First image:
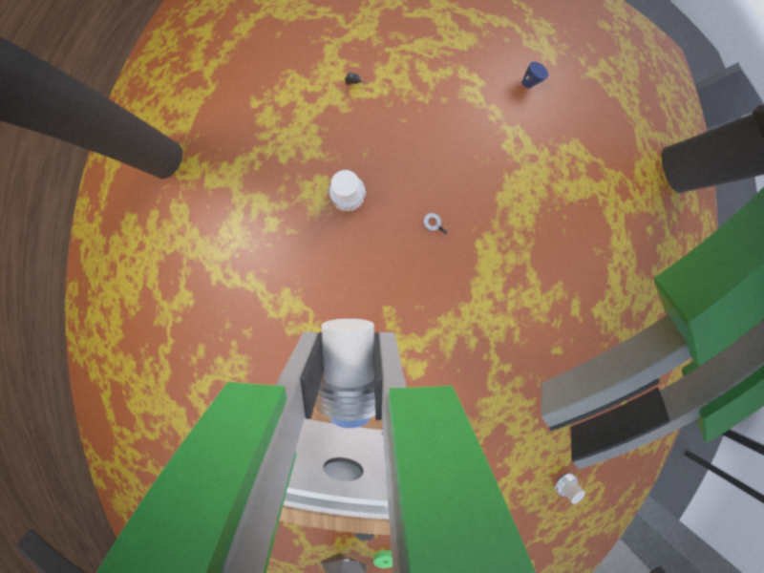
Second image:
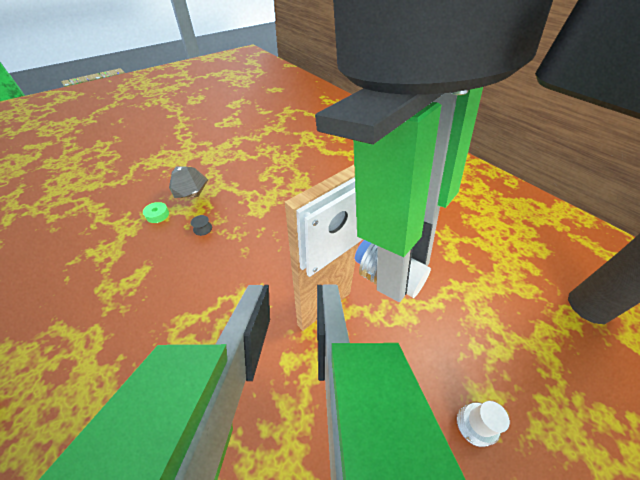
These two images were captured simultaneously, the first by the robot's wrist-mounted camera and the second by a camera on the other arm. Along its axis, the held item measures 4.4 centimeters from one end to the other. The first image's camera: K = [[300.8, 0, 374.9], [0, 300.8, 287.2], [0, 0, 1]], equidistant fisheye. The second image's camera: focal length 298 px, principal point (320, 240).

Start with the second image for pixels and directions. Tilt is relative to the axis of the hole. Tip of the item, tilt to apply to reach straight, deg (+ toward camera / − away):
-2°
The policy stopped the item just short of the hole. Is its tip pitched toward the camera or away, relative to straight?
Its tip is pitched toward the camera.
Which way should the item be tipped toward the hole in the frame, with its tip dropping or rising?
rising
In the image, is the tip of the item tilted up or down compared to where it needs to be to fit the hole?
down
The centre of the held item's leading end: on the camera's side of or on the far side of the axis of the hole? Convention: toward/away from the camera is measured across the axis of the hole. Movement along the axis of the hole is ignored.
far side
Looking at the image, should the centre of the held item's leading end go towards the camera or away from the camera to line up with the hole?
towards
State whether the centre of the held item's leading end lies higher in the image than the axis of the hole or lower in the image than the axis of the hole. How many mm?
lower, 4.2 mm
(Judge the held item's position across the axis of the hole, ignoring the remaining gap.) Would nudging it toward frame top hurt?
No
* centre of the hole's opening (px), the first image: (343, 468)
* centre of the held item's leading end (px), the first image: (350, 417)
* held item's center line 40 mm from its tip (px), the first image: (348, 334)
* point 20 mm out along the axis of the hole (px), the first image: (348, 434)
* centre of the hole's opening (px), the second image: (338, 222)
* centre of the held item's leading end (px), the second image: (362, 249)
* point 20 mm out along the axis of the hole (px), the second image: (358, 238)
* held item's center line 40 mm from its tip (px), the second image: (415, 279)
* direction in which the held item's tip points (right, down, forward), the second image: [-0.76, -0.45, 0.47]
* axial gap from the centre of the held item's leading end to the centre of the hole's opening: 24.3 mm
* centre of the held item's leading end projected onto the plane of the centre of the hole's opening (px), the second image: (337, 229)
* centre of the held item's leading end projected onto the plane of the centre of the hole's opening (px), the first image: (343, 459)
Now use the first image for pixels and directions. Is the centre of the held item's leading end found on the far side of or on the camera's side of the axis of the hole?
far side
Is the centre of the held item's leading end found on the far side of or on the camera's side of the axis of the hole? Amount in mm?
far side, 7.7 mm
